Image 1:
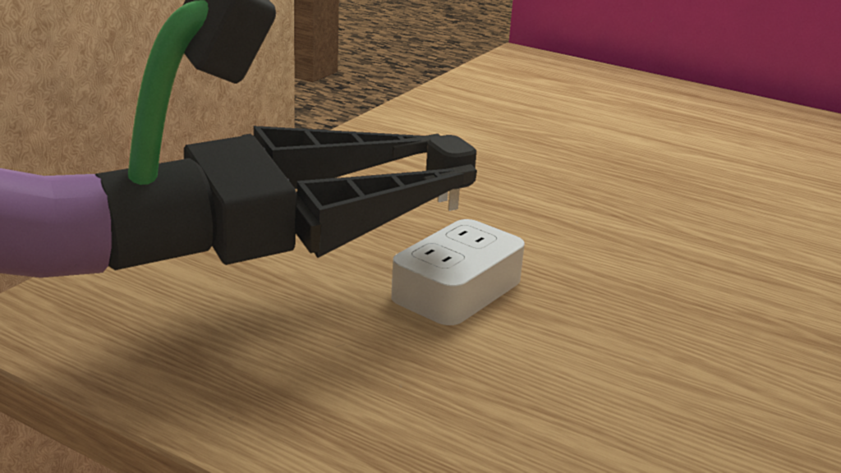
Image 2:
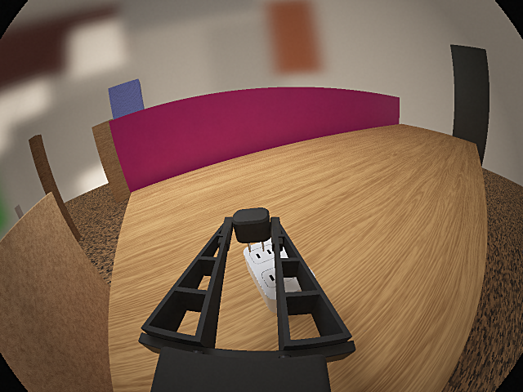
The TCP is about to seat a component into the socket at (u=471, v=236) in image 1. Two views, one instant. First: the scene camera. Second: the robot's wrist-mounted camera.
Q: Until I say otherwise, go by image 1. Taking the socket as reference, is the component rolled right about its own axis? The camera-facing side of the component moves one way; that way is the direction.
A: No
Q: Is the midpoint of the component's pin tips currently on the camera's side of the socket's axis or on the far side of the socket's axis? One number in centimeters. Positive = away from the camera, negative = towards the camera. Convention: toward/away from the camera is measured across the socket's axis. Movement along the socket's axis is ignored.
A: -0.6
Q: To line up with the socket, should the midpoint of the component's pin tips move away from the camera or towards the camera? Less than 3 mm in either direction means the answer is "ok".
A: Away
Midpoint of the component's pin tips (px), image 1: (447, 205)
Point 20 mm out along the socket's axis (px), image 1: (473, 207)
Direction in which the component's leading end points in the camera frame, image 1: [-0.05, 0.89, 0.46]
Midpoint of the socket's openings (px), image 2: (263, 253)
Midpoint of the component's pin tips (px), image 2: (256, 249)
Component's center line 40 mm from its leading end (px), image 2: (250, 214)
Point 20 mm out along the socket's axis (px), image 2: (261, 240)
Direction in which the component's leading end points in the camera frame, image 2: [0.12, 0.88, 0.46]
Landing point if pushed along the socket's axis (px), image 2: (260, 265)
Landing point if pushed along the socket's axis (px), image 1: (445, 238)
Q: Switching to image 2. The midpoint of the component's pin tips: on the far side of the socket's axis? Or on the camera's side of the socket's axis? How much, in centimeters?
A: Camera's side, 1.6 cm
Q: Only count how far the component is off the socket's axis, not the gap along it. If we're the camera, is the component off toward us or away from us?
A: toward us
